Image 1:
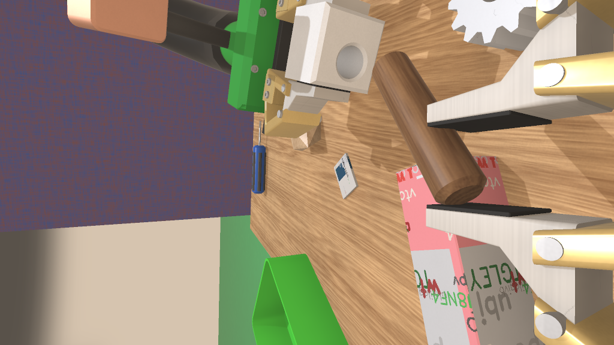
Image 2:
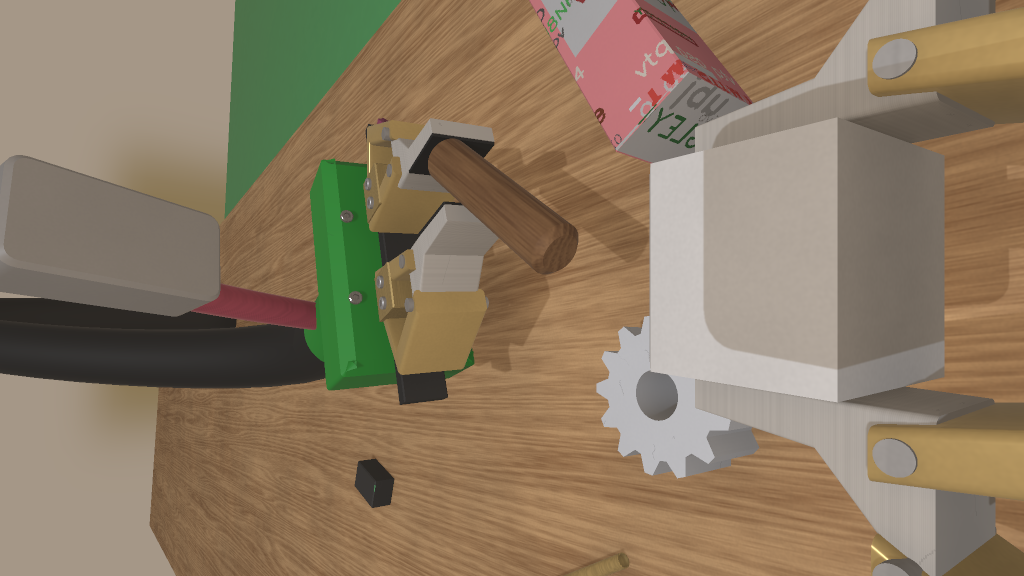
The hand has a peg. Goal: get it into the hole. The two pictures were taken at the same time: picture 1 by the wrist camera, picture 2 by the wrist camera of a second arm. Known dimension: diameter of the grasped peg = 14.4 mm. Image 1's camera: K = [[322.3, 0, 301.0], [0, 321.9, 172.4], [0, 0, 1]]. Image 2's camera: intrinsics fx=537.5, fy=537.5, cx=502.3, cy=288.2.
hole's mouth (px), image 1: (352,62)
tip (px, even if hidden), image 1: (388,65)
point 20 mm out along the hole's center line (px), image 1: (378,65)
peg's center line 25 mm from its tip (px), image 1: (414,109)
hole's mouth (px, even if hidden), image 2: (712,246)
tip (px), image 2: (560,253)
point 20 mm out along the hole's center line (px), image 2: (634,252)
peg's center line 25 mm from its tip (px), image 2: (505,207)
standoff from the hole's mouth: 36.3 mm
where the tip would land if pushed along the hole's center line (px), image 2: (684,243)
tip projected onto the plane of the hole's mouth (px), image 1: (338,60)

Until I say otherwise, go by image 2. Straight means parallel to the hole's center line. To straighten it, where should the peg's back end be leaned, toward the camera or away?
It should be leaned away from the camera.

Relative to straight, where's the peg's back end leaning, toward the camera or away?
It's leaning toward the camera.

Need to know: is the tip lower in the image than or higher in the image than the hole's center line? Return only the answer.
higher

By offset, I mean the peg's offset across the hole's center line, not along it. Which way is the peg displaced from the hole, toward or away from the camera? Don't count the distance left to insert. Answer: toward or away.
toward

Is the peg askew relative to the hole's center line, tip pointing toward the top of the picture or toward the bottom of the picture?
down

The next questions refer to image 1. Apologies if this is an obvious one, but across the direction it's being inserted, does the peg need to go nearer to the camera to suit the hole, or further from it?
further

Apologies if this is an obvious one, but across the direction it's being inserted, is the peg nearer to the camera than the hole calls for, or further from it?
nearer
